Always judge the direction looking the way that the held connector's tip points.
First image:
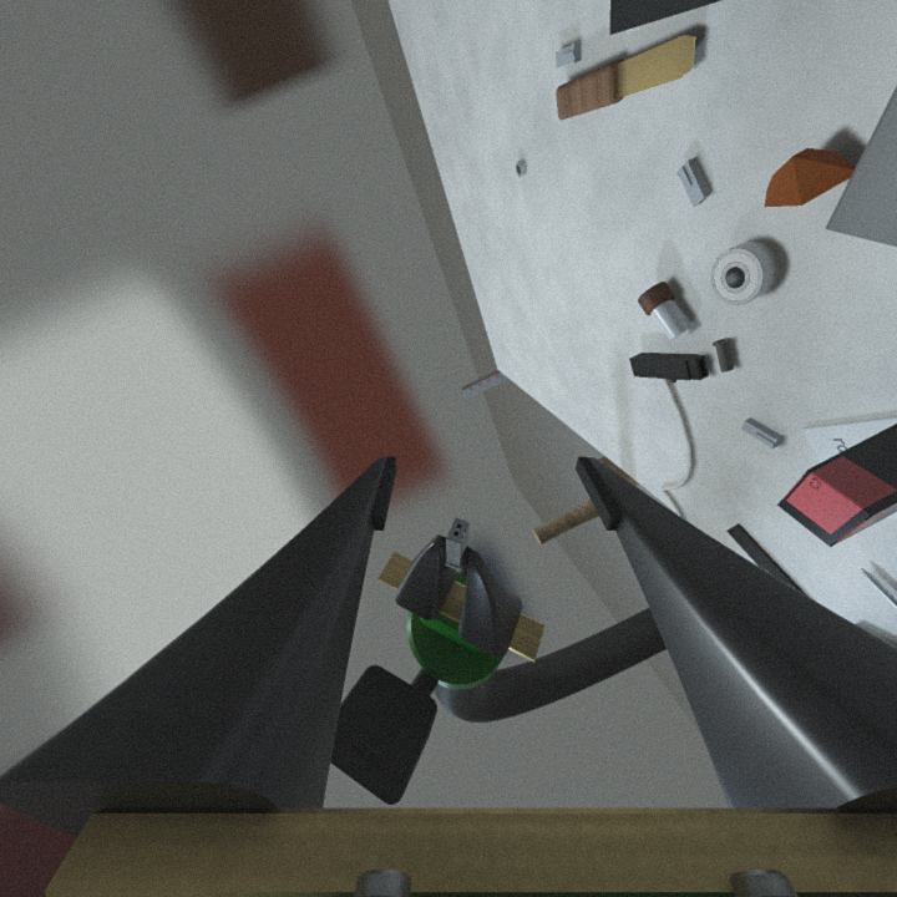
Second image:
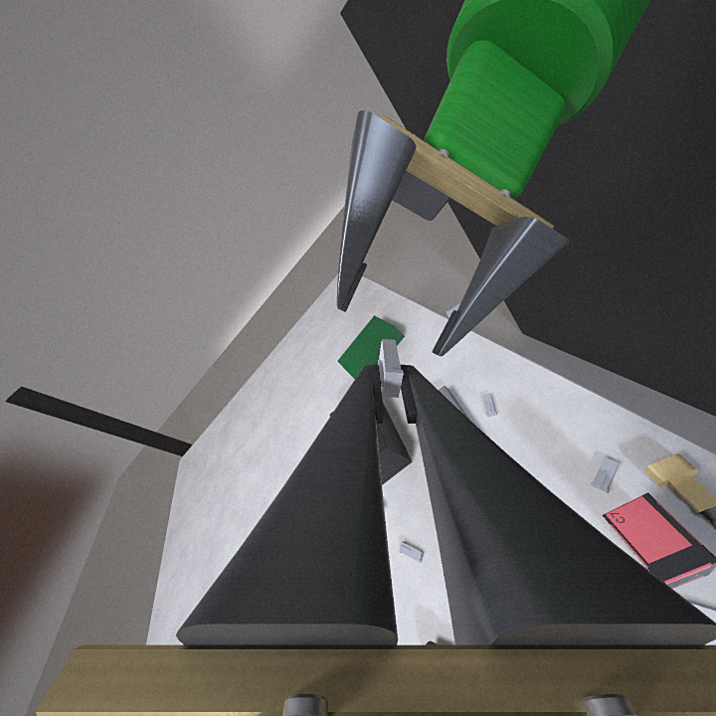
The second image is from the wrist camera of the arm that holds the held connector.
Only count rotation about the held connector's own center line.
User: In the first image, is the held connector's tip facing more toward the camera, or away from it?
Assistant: toward
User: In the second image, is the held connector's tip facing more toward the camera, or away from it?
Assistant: away
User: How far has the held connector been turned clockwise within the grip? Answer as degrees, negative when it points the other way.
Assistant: +4
